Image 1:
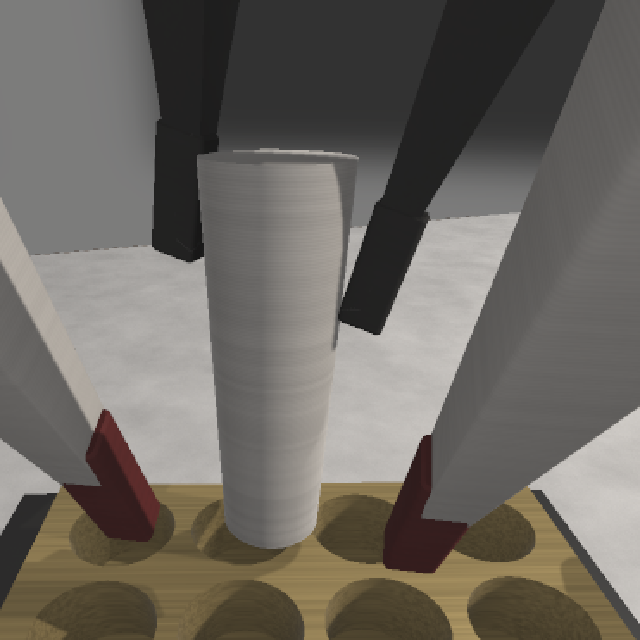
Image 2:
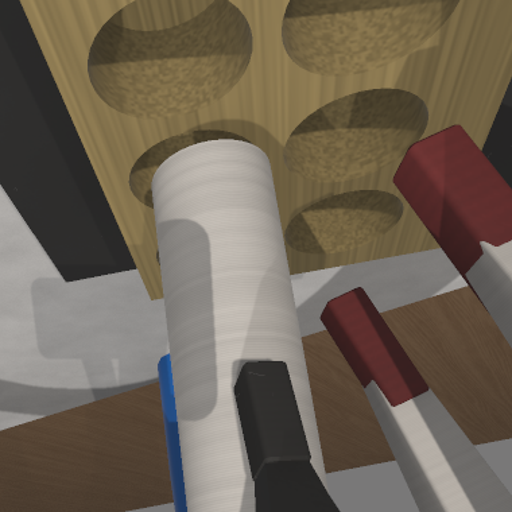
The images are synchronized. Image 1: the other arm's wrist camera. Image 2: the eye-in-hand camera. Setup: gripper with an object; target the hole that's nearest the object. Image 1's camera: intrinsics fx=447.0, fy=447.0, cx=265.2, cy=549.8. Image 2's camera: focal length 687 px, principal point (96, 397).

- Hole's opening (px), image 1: (243, 527)
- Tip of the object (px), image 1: (270, 515)
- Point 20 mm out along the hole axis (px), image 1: (241, 473)
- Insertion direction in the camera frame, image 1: [-0.01, 0.70, 0.71]
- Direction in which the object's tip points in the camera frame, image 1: [-0.01, 0.70, 0.71]
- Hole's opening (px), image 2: (194, 175)
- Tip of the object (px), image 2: (210, 179)
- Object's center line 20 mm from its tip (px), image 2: (221, 257)
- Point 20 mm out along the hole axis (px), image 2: (203, 247)
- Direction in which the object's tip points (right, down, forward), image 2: [-0.07, -0.94, 0.32]
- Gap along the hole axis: 7.9 mm
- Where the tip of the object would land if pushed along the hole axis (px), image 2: (206, 150)
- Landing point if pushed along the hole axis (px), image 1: (270, 535)
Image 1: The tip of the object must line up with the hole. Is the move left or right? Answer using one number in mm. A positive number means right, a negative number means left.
-8.2
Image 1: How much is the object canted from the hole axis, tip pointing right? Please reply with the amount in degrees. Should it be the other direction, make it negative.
0
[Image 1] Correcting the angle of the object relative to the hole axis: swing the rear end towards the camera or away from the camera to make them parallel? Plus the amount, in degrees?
0°
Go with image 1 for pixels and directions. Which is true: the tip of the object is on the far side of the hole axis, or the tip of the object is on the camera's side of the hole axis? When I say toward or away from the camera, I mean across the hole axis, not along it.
Camera's side
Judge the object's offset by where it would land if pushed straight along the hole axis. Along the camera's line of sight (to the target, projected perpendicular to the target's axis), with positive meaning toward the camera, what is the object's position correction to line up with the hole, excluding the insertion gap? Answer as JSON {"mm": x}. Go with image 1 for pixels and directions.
{"mm": -3.8}
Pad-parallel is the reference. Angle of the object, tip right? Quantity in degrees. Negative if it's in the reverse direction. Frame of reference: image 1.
13
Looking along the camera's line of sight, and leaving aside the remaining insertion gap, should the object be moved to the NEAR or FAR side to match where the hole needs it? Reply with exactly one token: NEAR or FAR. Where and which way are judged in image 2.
FAR
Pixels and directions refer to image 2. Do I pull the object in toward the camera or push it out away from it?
Push it out away from the camera, 8.3 mm.
